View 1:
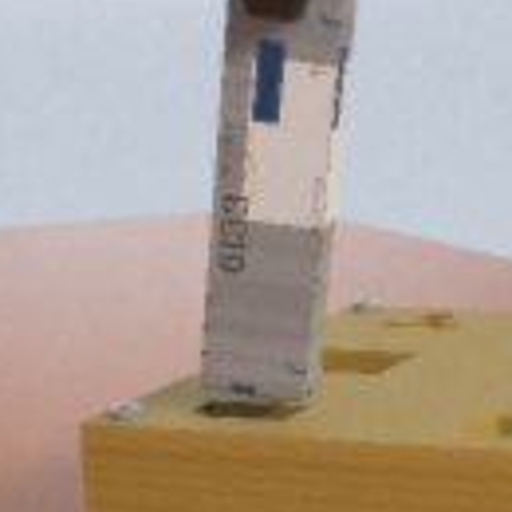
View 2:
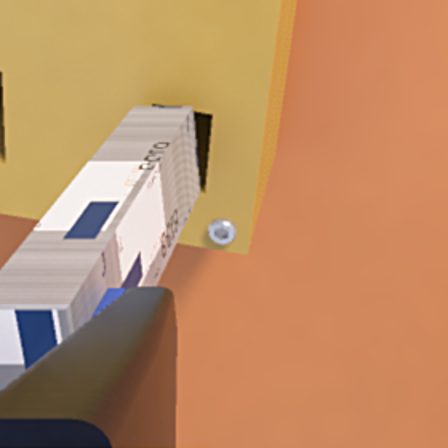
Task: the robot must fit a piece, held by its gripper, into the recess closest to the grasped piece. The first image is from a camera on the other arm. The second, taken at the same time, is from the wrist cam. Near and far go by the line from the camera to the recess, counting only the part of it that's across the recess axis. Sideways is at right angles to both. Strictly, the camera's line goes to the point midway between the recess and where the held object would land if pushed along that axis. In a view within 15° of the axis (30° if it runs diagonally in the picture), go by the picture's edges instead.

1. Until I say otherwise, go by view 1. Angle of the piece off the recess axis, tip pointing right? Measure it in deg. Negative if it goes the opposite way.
-7.1
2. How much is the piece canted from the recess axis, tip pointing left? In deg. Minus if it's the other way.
7.1
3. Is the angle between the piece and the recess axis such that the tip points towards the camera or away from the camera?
away
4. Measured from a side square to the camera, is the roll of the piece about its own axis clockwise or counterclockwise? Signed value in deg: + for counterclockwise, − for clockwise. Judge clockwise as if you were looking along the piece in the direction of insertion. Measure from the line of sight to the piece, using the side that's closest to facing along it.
-12.6
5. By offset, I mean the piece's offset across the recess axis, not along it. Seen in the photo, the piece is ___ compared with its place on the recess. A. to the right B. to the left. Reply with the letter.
A
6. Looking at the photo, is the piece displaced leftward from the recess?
No
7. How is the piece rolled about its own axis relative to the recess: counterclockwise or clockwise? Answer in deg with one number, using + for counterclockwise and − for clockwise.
10.6
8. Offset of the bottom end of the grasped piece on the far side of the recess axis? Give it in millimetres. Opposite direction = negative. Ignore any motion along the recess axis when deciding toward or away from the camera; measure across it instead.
0.5
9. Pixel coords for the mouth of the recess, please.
[246, 410]
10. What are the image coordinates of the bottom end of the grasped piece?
[259, 388]
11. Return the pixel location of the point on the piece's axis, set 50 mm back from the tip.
[287, 60]
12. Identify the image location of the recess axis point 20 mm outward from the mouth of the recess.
[240, 284]
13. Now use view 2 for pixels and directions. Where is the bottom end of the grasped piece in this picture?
[168, 149]
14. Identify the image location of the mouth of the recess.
[179, 149]
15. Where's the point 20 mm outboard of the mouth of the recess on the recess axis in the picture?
[152, 206]
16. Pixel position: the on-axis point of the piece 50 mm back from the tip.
[84, 285]
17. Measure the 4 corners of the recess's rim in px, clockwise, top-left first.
[151, 103], [212, 114], [205, 193], [147, 183]
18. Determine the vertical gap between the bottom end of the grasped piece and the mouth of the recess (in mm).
3.4 mm
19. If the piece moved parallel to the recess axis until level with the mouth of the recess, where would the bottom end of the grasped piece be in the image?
[172, 140]
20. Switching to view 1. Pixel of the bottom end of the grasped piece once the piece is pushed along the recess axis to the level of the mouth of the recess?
[260, 409]
